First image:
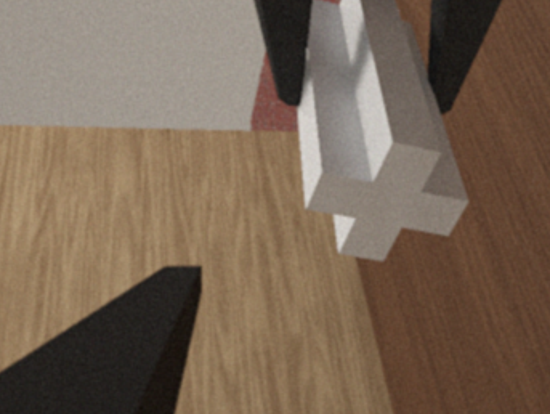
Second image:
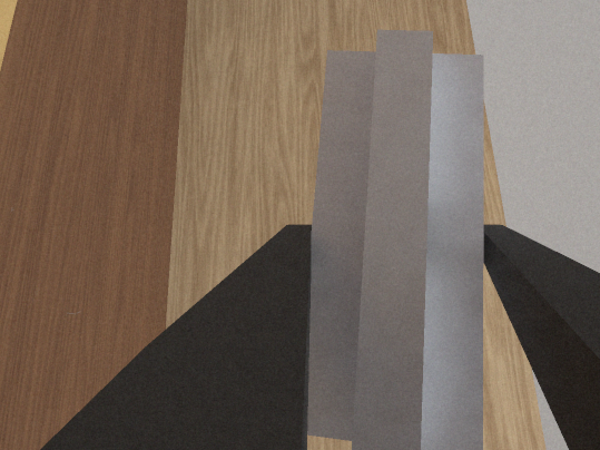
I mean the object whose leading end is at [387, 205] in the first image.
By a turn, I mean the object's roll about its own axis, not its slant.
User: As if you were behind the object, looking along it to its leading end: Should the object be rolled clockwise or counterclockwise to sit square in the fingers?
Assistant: Clockwise
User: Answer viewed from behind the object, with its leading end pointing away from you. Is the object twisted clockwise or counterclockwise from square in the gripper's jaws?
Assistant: Counterclockwise
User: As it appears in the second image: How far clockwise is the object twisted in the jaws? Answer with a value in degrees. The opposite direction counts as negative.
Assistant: -7.4
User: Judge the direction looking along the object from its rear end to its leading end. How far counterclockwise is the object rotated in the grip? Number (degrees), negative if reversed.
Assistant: 7.4
